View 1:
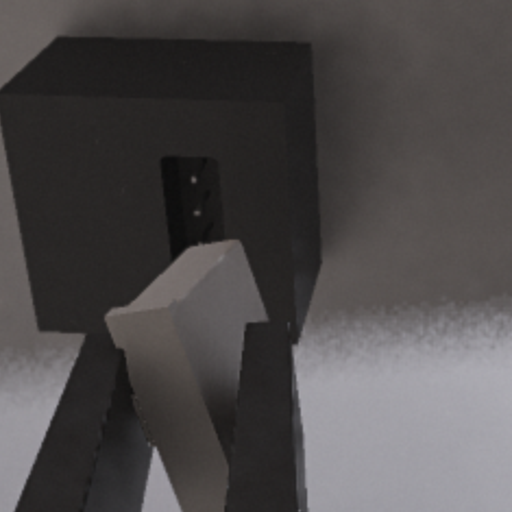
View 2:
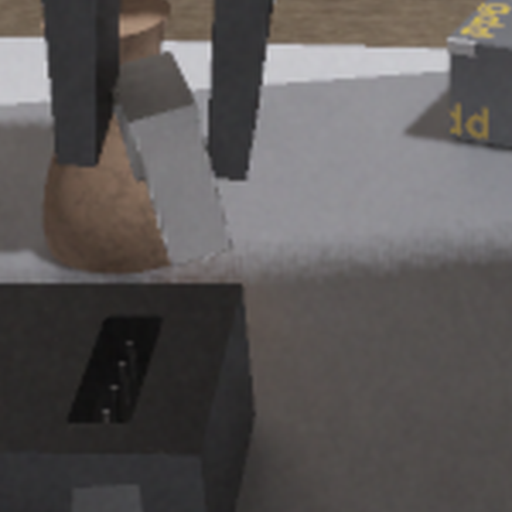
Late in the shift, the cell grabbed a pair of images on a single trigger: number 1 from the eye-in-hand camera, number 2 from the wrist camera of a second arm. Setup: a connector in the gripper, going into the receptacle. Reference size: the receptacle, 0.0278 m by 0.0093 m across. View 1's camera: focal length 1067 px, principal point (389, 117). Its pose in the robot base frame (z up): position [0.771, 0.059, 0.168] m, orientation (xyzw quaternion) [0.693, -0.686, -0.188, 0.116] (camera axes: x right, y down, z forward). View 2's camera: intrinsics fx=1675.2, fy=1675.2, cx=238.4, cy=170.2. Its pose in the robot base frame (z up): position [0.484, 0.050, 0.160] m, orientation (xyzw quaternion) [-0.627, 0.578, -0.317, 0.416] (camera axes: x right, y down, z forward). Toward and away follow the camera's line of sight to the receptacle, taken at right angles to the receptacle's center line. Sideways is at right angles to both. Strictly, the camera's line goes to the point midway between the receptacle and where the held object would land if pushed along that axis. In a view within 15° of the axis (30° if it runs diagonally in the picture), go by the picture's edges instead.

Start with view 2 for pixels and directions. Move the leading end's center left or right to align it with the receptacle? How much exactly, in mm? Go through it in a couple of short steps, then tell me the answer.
Leading end at (190, 224), receptacle at (117, 367)
Gap along the axis ≈ 23.9 mm
Pushed straight in, it lands at (206, 369)
Its miss has a component of 88.5 px right
Scale that way ≈ 6.9 px/mm
Offset = 88.5 / 6.9 = 12.8 mm
Final answer: Left, 12.8 mm

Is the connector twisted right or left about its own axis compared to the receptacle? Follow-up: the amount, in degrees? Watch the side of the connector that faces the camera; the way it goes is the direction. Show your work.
Across its leading end, its midline runs from (161, 233) to (220, 216)
Matched to the receptacle, that would run from (161, 230) to (220, 219)
So it's rolled about 18° right
Final answer: Right, 18°

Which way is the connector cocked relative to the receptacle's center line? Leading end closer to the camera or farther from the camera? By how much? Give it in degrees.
Closer, 8°

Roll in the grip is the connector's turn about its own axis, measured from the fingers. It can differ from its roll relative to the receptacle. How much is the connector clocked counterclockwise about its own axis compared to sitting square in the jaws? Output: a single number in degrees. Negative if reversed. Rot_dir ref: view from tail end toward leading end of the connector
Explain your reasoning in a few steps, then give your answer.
Across its leading end, its midline runs from (161, 233) to (220, 216)
Square in the fingers, that would run from (161, 230) to (220, 218)
So it's rolled about 14° counterclockwise
Final answer: 14

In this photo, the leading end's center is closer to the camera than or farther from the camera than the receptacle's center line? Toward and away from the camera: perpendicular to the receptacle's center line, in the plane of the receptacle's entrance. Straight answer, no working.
Closer

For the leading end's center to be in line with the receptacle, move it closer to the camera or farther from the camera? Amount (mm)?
Farther, 3.6 mm

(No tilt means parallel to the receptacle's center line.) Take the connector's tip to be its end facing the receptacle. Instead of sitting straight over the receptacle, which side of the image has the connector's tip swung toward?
Right

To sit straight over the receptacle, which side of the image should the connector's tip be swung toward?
Left
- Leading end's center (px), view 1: (245, 329)
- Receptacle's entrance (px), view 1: (196, 234)
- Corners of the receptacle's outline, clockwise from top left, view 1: (159, 155), (217, 157), (231, 307), (176, 305)
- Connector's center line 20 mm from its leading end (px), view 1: (179, 411)
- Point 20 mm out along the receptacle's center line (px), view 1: (159, 306)
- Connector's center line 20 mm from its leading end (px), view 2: (152, 90)
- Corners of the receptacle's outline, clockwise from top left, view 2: (105, 315), (164, 315), (130, 424), (65, 423)
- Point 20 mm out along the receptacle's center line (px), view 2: (100, 248)
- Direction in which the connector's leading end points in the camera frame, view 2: [0.24, 0.91, 0.33]
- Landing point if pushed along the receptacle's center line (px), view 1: (278, 239)

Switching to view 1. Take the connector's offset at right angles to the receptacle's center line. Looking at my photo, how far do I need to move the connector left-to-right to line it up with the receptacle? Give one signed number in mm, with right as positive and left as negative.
-12.3 mm
